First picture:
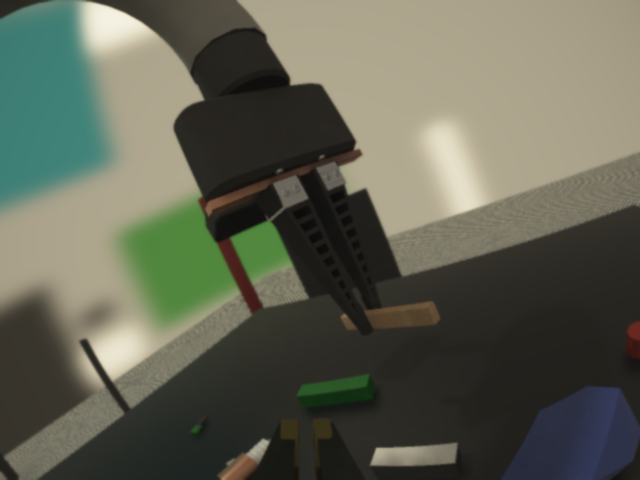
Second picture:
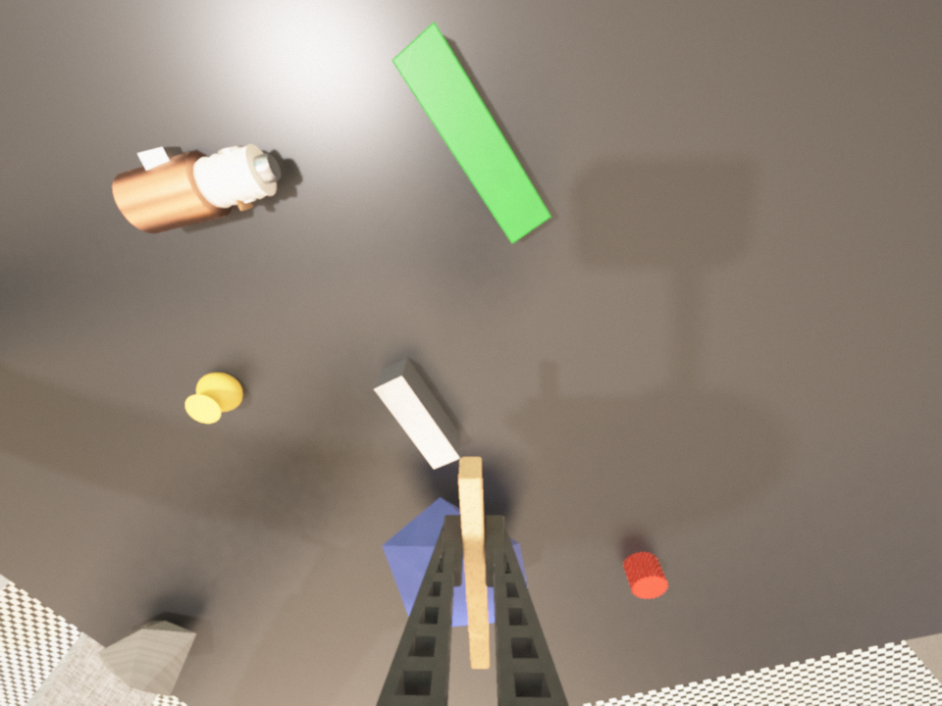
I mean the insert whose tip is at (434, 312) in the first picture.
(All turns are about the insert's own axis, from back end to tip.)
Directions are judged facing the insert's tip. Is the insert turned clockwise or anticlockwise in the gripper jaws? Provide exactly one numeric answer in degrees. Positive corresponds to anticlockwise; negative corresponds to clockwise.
0.3
